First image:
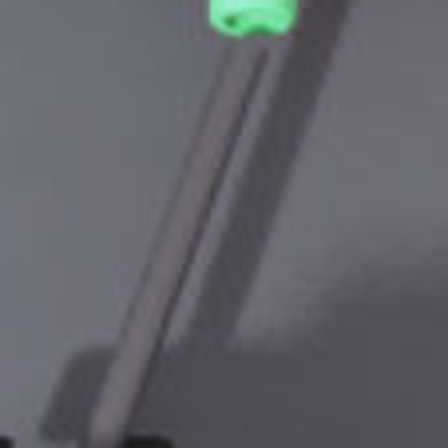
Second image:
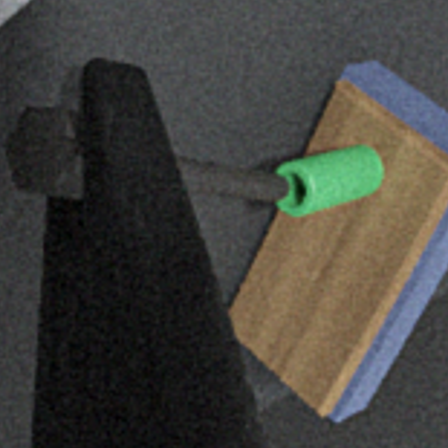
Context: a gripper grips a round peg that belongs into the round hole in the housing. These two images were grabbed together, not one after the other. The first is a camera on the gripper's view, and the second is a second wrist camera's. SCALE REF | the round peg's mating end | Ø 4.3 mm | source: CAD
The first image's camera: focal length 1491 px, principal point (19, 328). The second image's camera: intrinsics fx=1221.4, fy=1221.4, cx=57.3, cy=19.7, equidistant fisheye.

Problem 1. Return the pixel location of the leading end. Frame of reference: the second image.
(277, 187)
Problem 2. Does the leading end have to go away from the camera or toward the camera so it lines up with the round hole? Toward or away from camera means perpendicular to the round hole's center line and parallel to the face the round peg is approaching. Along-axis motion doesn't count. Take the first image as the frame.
toward
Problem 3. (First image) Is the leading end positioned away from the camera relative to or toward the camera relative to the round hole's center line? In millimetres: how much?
away, 1 mm
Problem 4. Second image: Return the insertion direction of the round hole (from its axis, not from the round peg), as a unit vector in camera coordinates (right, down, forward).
[0.74, -0.06, 0.66]
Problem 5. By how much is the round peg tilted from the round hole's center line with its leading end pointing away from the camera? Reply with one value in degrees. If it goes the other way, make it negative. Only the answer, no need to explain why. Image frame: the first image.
3
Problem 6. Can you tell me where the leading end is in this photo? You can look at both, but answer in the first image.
(248, 48)
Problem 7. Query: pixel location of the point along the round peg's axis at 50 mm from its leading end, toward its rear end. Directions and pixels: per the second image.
(81, 156)
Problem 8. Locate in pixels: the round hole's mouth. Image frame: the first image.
(251, 22)
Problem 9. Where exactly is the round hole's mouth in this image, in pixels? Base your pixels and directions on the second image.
(291, 189)
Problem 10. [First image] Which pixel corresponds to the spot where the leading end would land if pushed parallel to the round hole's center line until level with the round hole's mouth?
(249, 26)
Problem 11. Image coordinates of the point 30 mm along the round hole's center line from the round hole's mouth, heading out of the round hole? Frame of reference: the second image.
(159, 225)
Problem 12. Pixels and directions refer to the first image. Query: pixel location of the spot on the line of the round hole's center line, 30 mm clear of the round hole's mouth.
(239, 309)
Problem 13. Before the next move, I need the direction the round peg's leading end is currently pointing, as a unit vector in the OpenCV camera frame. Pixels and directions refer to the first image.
[0.36, -0.92, 0.16]
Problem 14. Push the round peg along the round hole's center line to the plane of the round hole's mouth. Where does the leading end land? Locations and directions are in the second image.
(287, 185)
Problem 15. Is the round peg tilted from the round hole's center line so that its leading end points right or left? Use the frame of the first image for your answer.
right
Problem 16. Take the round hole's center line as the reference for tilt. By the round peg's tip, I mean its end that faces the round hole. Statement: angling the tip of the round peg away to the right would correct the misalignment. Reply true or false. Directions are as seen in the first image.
false
